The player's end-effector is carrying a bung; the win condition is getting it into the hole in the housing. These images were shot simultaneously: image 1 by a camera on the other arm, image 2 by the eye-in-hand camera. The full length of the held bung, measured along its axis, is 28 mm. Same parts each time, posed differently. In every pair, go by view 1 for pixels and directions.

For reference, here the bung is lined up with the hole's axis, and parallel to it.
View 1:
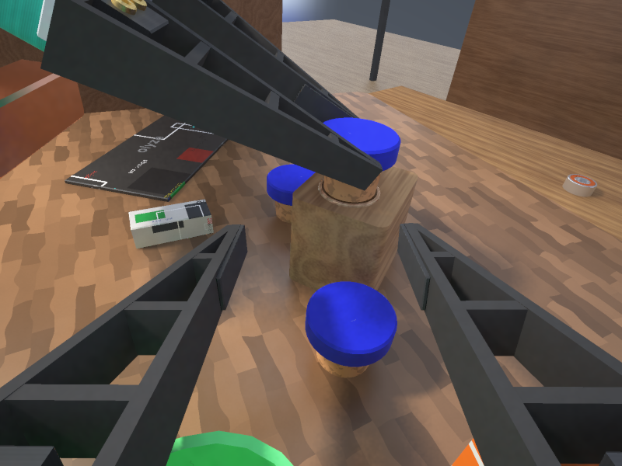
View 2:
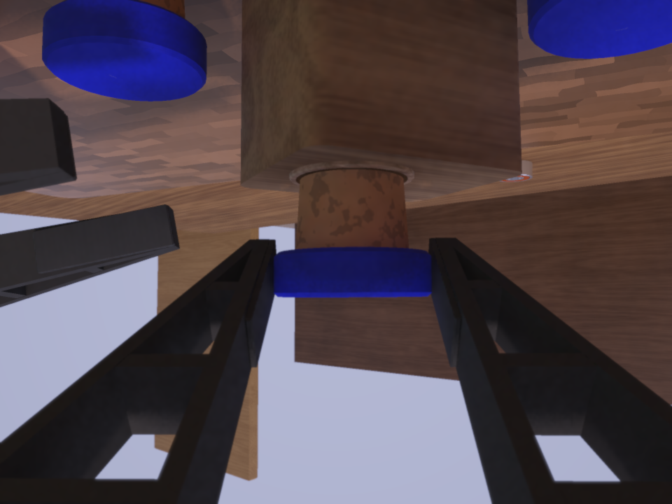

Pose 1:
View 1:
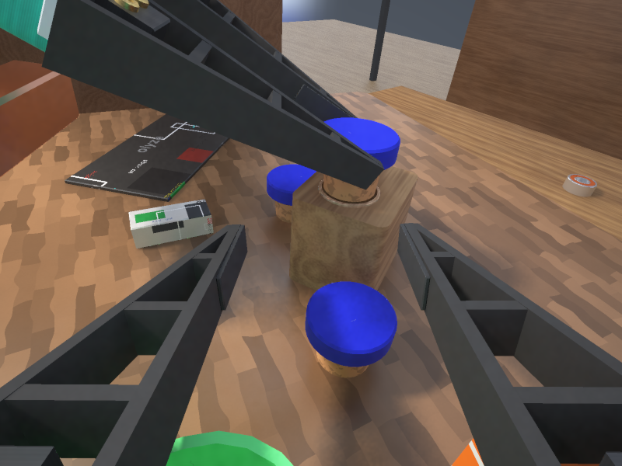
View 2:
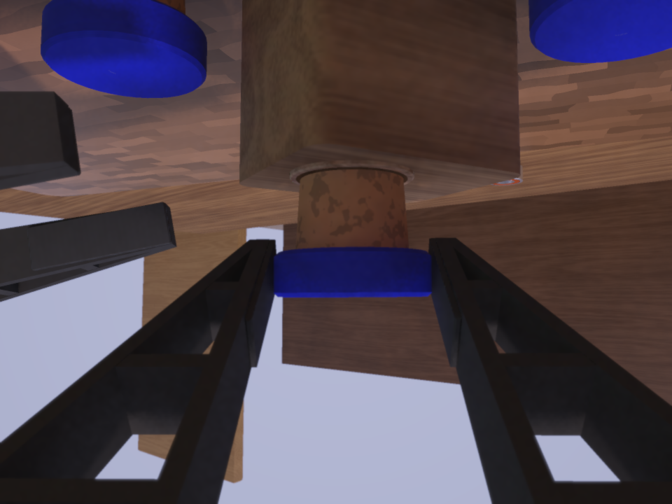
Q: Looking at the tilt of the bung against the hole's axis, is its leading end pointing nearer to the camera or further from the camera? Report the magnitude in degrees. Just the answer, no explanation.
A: 0°
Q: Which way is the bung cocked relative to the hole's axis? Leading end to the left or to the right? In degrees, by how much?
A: 0°
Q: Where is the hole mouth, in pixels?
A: (349, 188)
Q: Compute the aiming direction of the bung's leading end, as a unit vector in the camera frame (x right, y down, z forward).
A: [-0.07, 0.79, 0.61]
